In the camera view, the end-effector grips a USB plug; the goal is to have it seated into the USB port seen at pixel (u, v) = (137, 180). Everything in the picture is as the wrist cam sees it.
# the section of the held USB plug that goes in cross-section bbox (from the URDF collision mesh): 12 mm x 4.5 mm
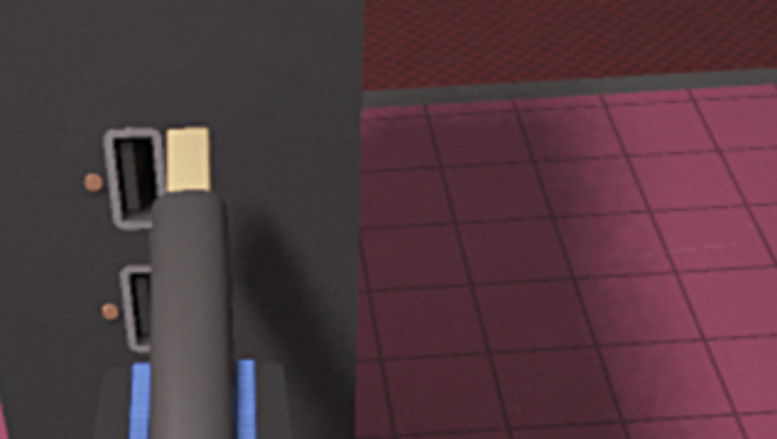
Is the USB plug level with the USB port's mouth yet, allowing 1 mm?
No
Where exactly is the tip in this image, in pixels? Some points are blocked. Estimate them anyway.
(191, 169)
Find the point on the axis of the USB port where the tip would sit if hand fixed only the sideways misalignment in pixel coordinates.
(134, 213)
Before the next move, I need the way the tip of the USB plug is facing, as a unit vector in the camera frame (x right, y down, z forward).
[-0.04, -0.76, 0.64]
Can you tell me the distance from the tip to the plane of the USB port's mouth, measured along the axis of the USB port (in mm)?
6.8 mm
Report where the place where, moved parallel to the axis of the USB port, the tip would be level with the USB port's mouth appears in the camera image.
(191, 136)
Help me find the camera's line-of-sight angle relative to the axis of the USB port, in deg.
35°
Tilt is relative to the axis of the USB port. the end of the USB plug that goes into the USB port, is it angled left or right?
left
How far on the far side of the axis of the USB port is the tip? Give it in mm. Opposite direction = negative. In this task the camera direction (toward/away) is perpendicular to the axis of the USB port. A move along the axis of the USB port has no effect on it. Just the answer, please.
-6.6
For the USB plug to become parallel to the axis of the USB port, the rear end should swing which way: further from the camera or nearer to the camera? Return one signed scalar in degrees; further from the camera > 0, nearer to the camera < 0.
-6
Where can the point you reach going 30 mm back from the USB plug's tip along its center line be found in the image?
(194, 367)
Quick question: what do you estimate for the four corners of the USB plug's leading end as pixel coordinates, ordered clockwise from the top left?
(167, 128), (208, 126), (213, 208), (174, 210)
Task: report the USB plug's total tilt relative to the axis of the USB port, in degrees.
6°
